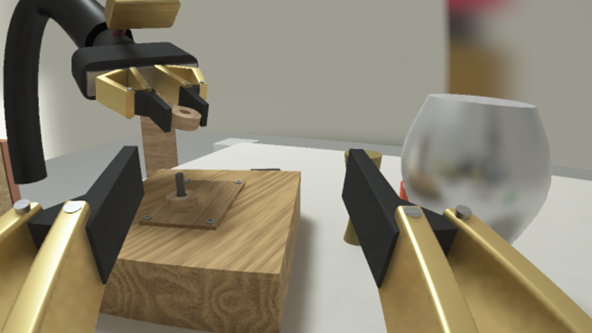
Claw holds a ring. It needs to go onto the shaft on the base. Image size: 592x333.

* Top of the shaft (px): (179, 173)
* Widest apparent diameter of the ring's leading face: 33 px
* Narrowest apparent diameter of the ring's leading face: 11 px
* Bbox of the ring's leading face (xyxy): [166, 118, 198, 131]
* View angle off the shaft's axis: 74.4°
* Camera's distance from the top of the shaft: 28.2 cm
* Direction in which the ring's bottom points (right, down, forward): [-0.28, 0.86, 0.43]
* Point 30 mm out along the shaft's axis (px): (175, 135)
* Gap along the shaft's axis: 36.9 mm
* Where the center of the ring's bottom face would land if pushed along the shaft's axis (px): (185, 170)
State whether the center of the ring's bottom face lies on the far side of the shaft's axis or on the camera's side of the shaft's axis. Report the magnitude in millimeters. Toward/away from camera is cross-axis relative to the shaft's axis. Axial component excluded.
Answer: Can't tell exactly from this view: somewhere between 4.0 mm to the far side and 17.0 mm to the far side. A closer look or another angle would help.
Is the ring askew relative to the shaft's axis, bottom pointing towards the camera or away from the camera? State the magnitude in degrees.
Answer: 13.2° away
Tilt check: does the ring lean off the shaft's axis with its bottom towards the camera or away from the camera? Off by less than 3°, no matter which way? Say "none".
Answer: Away
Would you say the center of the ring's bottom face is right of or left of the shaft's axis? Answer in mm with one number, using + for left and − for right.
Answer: -5.5
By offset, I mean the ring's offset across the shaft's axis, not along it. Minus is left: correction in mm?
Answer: -5.5 mm
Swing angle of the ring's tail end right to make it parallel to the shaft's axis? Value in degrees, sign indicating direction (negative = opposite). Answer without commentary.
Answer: -16.5
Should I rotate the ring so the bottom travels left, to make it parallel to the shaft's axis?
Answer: No
